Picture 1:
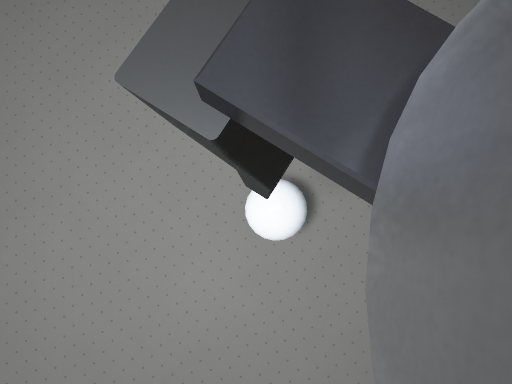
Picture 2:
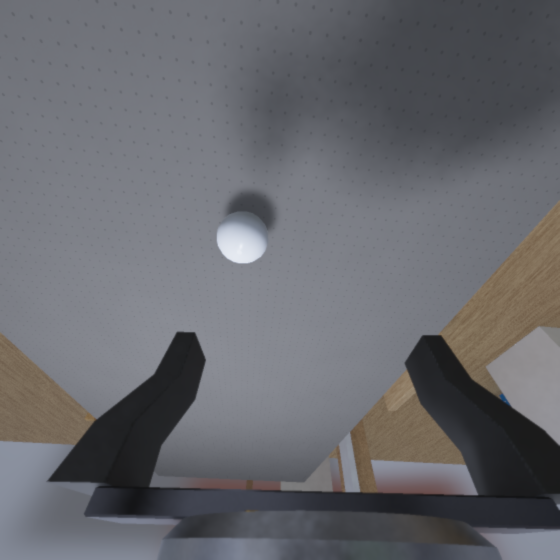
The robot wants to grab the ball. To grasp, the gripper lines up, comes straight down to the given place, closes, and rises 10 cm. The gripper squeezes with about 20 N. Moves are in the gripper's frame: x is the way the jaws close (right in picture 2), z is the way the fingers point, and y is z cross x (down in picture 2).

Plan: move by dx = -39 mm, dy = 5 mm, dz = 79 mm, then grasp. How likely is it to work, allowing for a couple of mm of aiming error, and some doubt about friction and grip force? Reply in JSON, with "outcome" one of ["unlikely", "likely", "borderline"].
{"outcome": "unlikely"}

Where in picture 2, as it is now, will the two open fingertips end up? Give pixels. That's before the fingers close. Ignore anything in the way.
(176, 253) and (309, 254)

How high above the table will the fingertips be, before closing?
37 mm

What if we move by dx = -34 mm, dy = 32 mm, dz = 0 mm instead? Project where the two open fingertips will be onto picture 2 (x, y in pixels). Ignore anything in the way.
(151, 379) and (326, 382)

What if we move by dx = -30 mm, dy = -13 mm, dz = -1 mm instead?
(120, 330) and (349, 333)
